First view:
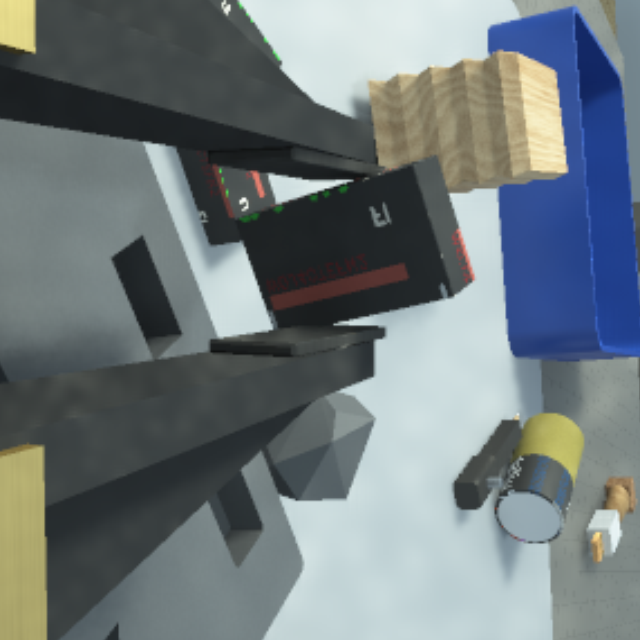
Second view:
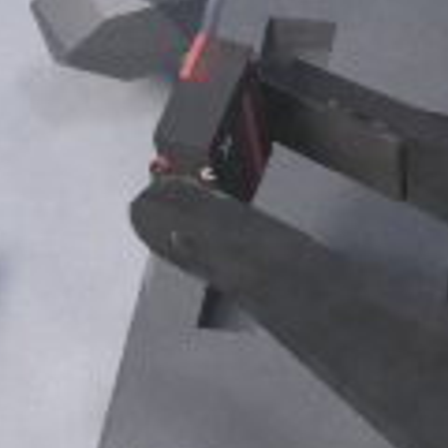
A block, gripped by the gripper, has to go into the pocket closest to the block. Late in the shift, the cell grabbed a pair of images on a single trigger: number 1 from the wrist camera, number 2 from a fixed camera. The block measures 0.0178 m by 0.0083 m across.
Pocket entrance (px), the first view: [148, 298]
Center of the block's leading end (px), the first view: [270, 271]
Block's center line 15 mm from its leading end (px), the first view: [355, 248]
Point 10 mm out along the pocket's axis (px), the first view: [199, 291]
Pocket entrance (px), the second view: [237, 281]
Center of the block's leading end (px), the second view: [225, 195]
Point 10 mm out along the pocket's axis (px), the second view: [231, 241]
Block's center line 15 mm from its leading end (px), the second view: [214, 142]
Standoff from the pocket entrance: 25 mm
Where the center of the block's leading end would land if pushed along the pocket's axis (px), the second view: [242, 294]
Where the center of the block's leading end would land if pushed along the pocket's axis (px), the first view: [139, 288]
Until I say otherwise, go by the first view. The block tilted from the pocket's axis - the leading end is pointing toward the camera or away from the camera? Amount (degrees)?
4.1 deg away
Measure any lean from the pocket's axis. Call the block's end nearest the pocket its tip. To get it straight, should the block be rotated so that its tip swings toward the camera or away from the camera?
Toward the camera
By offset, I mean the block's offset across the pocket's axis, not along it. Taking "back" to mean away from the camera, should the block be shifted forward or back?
back
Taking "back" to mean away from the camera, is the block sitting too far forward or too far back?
too far forward
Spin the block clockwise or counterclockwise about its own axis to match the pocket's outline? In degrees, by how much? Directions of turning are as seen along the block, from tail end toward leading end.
10.2 deg counterclockwise
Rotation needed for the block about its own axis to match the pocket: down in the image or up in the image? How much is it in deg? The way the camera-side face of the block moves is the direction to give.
10.2 deg down
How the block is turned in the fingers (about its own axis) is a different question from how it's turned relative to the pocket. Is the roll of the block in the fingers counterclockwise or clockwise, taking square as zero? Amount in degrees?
14.9 deg counterclockwise
